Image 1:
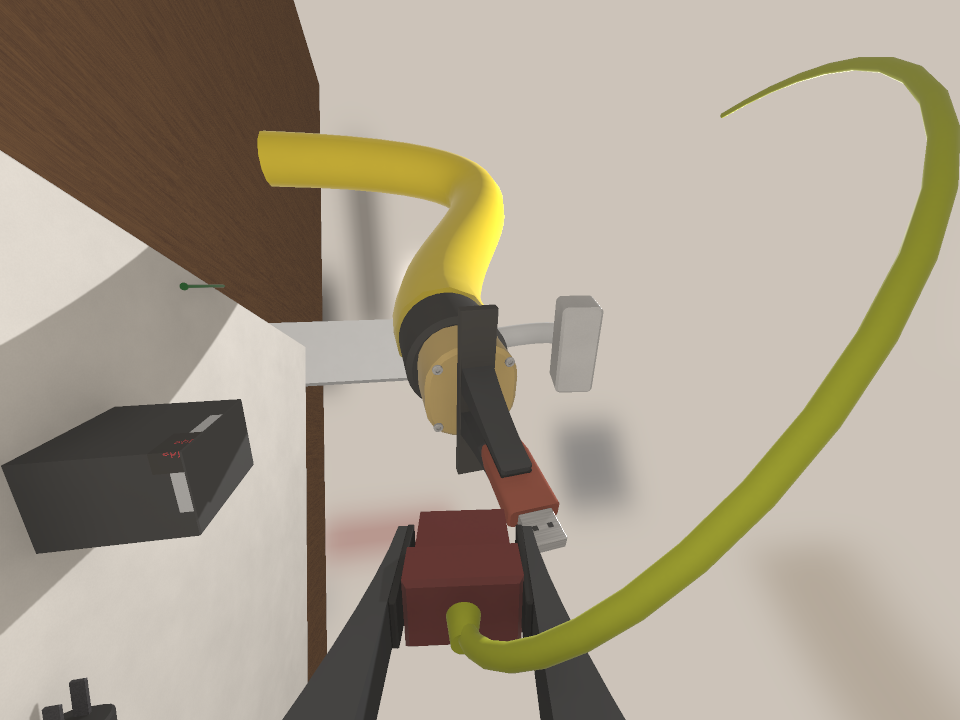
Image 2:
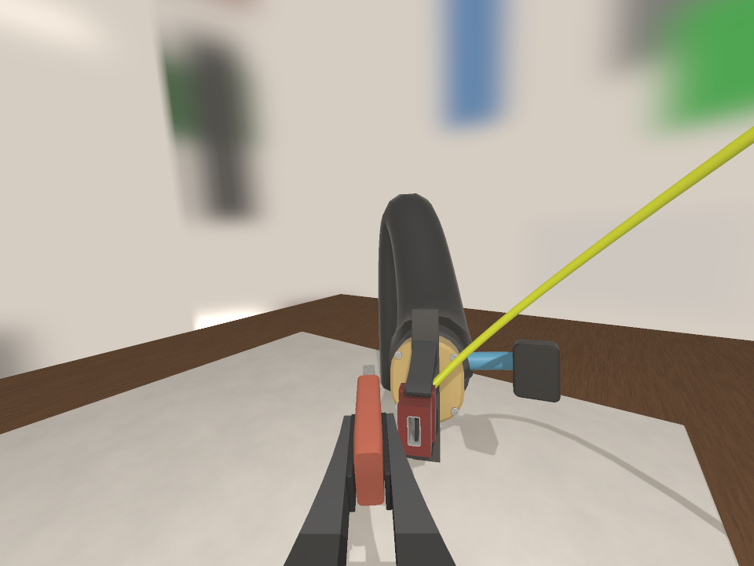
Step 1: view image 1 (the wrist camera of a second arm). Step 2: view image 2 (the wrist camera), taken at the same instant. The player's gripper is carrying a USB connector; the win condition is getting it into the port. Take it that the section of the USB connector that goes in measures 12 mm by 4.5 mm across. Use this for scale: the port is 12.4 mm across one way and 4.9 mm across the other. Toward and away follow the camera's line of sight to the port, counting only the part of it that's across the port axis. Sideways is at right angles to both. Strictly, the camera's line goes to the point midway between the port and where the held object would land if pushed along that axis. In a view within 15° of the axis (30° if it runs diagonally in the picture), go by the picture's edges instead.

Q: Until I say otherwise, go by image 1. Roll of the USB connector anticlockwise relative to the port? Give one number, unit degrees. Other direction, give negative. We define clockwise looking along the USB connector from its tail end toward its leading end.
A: 0
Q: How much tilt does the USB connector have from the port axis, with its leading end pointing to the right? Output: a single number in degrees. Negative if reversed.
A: 11
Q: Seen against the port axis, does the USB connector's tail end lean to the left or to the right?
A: left
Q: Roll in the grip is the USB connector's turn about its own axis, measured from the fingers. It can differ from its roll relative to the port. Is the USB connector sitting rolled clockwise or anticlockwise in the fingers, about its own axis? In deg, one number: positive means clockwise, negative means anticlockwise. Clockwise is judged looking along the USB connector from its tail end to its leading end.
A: 0
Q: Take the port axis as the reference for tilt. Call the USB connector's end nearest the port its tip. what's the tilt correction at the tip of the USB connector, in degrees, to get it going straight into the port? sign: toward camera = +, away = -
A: +16°
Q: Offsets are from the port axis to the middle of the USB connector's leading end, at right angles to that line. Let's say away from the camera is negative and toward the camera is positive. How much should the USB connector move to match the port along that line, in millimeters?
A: +20.5 mm
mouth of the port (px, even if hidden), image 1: (462, 533)
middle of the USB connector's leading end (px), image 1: (549, 546)
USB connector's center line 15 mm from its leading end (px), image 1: (530, 508)
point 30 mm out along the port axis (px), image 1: (462, 471)
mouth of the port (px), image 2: (413, 431)
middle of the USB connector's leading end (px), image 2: (369, 377)
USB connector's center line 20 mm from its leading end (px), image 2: (369, 411)
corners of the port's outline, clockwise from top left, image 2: (408, 416), (419, 417), (419, 445), (408, 444)
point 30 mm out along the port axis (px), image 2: (405, 478)
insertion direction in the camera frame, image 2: [0.22, -0.04, 0.97]
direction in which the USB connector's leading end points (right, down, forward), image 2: [-0.02, -0.27, 0.96]
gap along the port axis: 12.0 mm
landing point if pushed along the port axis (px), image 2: (376, 368)
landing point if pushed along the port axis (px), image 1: (559, 578)
